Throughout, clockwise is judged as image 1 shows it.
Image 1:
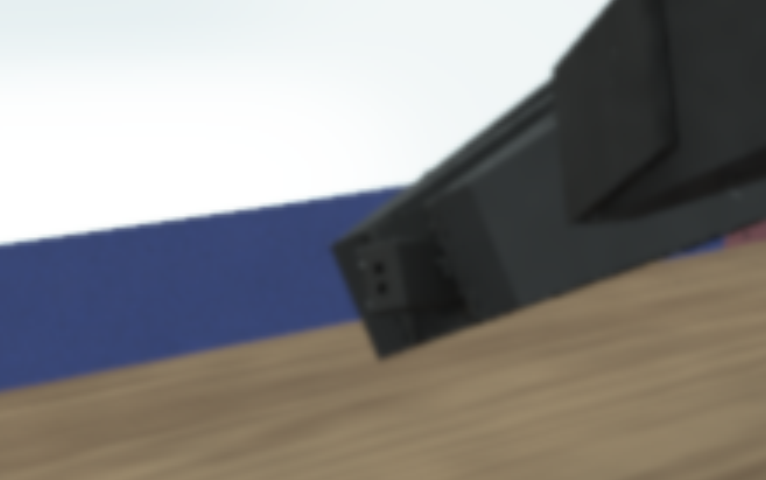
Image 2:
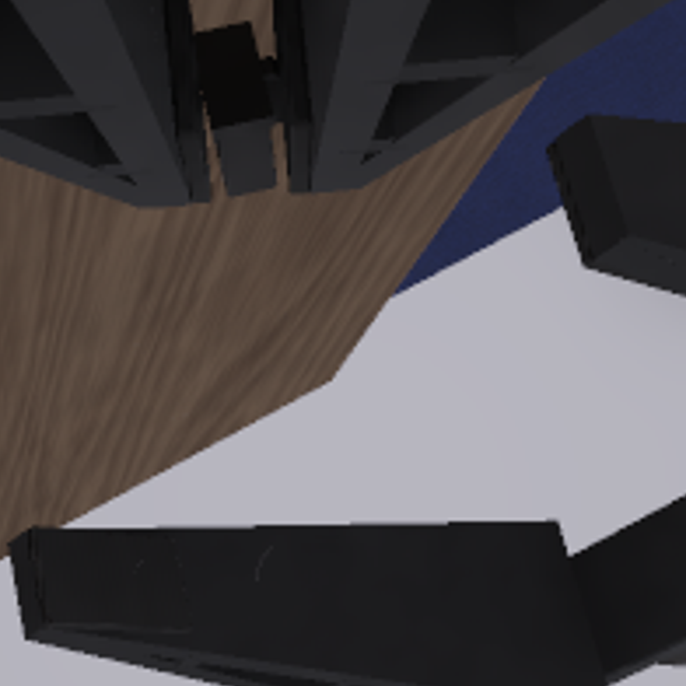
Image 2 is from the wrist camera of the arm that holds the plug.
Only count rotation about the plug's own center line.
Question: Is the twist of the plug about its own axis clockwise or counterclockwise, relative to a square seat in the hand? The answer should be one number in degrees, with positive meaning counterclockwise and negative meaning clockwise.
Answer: -7.2
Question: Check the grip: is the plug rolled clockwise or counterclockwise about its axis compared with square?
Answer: Clockwise
